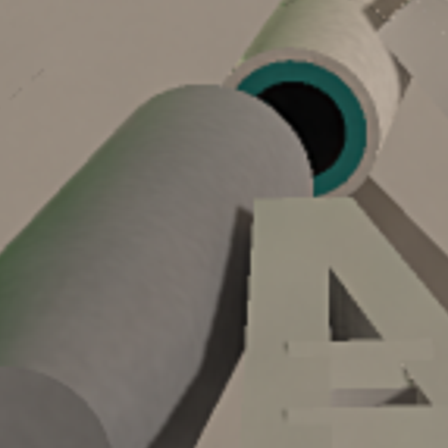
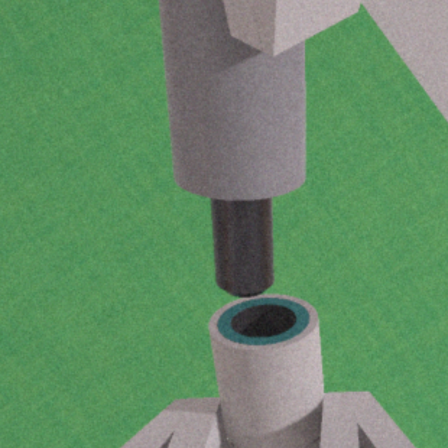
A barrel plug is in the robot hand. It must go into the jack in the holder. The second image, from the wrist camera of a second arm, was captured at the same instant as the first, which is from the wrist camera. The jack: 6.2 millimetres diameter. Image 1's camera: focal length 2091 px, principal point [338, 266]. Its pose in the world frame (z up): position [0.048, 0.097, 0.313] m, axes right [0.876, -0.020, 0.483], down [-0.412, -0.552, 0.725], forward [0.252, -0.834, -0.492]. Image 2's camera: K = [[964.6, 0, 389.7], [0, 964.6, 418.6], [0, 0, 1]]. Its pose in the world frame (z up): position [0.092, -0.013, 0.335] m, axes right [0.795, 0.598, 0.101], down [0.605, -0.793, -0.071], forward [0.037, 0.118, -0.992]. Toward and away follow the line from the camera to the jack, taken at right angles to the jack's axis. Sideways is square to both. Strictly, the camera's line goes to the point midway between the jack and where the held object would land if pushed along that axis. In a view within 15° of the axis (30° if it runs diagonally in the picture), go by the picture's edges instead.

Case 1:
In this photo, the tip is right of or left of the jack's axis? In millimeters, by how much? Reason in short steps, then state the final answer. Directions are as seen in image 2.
Tip at [245, 288], jack at [263, 320]
Gap along the axis ≈ 2.4 mm
Pushed straight in, it lands at [248, 310]
Its miss has a component of 14.1 px left
Scale that way ≈ 10.6 px/mm
Offset = 14.1 / 10.6 = 1.3 mm
So: 1.3 mm left
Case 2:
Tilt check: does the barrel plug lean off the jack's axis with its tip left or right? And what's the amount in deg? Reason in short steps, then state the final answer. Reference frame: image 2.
Tip at [245, 288]
20 mm back along its center line: [235, 70]
If it were straight, that would be at [218, 72]
The difference has a component of 17.6 px right
At about 12.24 px/mm, that's 17.6 / 12.24 = 1.4 mm
Its rear end leans asin(1.4 / 20) = 4° that way, so its tip points left
So: 4° left
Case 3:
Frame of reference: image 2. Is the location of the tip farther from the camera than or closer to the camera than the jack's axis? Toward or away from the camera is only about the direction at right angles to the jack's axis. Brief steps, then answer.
Image 2: tip at [245, 288], jack at [263, 320]
Image 1: tip at [244, 136], jack at [295, 130]
Let g be the gap along the axis, d the offset away from image 2's camera, and s the offset to the right in image 2
s ≈ -1.3 mm
In image 2 it looks 3.2 mm out along the axis: 0.86 g + 0.5 d = 3.2
In image 1 it looks -2.4 mm across the axis (right is positive): -0.99 d + 0.17 s = -2.4
Solving: g = 2.4 mm, d = 2.2 mm
So: Farther
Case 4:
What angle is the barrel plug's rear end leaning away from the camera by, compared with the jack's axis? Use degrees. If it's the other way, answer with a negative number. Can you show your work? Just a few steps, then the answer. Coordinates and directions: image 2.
If it were straight, the barrel plug would be seen about 62° from end-on
It's seen about 63° from end-on
Its rear end leans 63 - 62 = 1° farther from the camera, so its tip points closer to the camera
So: +1
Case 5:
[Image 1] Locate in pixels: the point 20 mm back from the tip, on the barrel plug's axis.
[173, 238]
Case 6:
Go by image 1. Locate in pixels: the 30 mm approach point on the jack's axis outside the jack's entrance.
[180, 335]
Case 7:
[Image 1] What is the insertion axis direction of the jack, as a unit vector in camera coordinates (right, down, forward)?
[0.16, -0.38, 0.91]
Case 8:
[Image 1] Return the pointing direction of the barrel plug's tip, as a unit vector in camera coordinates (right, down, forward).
[0.14, -0.31, 0.94]
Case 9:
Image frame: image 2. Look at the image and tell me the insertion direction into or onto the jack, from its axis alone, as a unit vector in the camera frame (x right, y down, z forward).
[0.02, 0.80, 0.59]
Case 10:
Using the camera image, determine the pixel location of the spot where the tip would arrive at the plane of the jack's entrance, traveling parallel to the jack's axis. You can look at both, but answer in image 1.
[253, 123]
